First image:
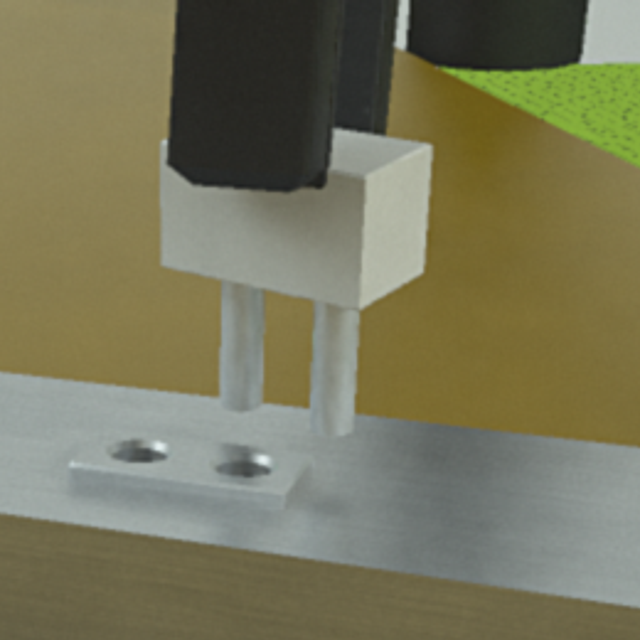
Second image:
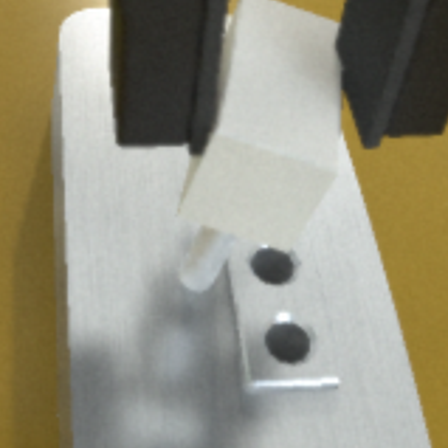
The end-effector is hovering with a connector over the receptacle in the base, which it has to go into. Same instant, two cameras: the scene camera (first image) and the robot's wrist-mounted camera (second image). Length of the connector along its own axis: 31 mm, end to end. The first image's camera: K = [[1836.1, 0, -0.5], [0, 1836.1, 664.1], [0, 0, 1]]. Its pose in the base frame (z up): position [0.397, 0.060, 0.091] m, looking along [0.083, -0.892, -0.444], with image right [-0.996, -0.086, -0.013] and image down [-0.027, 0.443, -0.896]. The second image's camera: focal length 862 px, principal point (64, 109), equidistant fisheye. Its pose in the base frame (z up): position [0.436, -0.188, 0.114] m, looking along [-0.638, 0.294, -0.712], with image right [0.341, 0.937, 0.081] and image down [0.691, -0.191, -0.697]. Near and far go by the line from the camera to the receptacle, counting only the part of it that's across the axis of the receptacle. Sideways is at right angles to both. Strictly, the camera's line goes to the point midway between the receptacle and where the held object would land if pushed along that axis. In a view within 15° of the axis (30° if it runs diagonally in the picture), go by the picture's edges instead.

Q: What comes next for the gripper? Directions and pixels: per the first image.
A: Swing the connector's tail end 6° farther from the camera, pivoting on its bottom. Roll it 17° counterclockwise, as seen from its tail end. Move the connector 10.3 mm left and 7.8 mm closer to the camera. Then guide it straight in.
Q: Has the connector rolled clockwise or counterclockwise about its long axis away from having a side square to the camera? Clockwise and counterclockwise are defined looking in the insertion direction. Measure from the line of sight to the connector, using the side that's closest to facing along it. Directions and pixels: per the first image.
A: clockwise
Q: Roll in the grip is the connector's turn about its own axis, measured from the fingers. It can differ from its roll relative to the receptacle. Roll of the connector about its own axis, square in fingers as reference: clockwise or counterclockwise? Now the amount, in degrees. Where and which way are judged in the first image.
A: 17° clockwise
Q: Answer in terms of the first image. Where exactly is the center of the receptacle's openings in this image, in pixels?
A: (191, 457)
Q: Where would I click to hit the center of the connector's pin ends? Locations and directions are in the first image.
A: (285, 415)
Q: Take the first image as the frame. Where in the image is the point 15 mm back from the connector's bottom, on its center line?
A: (289, 288)
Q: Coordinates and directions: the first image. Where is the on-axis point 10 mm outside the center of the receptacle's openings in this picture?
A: (194, 370)
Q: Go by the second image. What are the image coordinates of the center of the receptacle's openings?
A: (281, 299)
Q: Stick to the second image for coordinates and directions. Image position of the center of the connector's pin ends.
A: (203, 240)
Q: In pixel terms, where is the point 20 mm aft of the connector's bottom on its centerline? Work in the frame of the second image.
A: (254, 139)
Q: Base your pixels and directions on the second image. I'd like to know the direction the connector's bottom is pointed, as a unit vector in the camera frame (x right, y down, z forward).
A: [-0.18, 0.69, 0.70]
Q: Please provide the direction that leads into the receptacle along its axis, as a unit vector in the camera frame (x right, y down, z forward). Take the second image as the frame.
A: [-0.08, 0.70, 0.71]
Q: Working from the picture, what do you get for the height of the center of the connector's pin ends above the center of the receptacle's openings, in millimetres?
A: 2.6
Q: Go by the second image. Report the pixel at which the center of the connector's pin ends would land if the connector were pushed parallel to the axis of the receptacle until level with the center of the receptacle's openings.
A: (199, 251)
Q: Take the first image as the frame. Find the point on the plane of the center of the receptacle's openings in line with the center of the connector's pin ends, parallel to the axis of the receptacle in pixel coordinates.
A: (284, 437)
